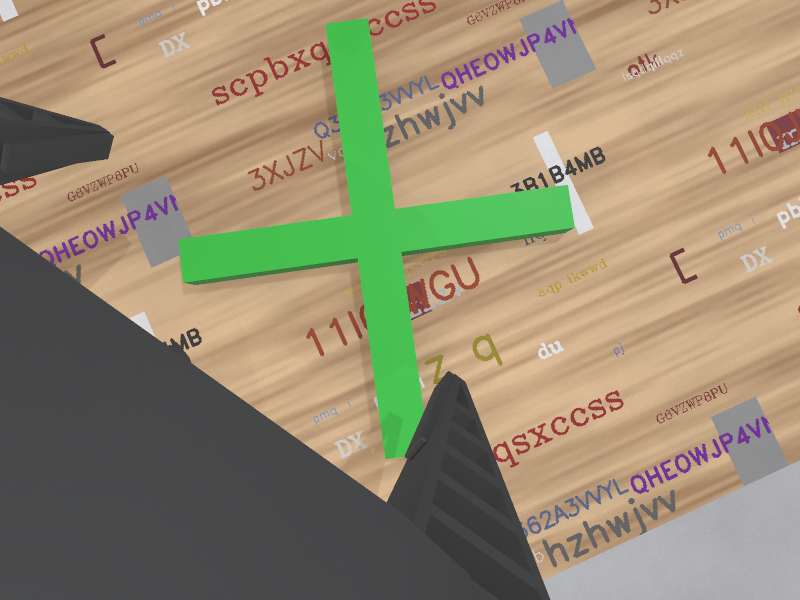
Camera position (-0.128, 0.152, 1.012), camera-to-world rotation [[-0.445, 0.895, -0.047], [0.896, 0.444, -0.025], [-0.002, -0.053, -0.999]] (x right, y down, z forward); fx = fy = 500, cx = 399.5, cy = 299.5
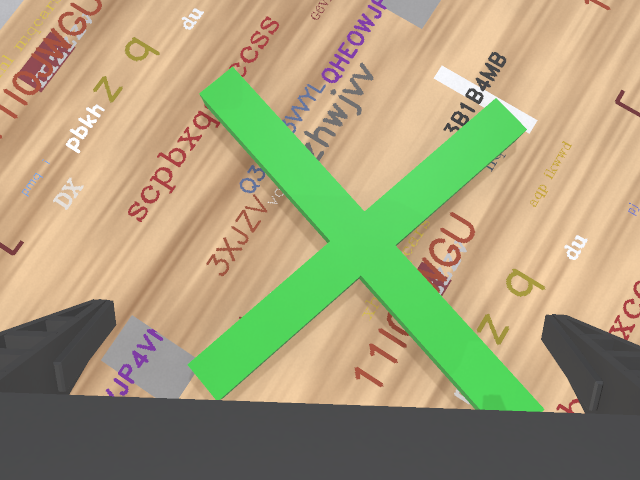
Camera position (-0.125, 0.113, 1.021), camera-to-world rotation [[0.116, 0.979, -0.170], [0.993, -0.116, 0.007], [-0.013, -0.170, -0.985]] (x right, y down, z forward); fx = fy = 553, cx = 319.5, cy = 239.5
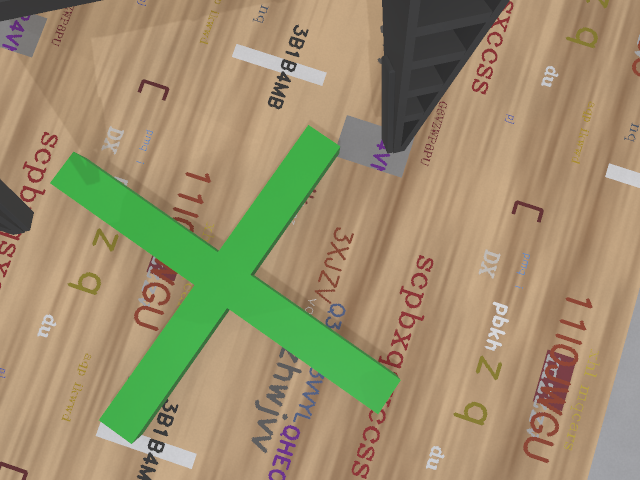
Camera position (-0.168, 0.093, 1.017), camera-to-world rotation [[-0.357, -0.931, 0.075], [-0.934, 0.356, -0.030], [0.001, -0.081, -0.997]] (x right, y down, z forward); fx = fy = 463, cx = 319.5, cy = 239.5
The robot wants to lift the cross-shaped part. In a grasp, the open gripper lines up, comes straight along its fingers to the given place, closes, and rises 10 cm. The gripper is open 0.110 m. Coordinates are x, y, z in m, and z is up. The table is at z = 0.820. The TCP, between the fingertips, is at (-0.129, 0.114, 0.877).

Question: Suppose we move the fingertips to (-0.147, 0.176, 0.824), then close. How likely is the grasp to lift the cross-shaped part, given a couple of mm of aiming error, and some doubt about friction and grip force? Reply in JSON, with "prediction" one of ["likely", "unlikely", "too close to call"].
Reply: {"prediction": "unlikely"}

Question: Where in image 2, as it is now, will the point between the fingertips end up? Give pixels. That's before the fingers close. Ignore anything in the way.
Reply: (494, 252)

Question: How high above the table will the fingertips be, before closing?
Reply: 0.004 m

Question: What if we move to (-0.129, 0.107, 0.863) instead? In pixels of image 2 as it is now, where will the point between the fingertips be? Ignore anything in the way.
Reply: (304, 323)

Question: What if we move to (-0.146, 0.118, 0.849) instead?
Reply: (334, 266)

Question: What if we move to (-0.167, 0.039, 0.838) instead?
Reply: (93, 234)

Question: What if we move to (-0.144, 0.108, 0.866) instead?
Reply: (299, 268)

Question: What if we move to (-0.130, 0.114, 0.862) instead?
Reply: (327, 318)

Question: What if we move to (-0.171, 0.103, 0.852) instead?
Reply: (278, 192)

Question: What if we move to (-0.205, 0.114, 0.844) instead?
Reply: (300, 97)
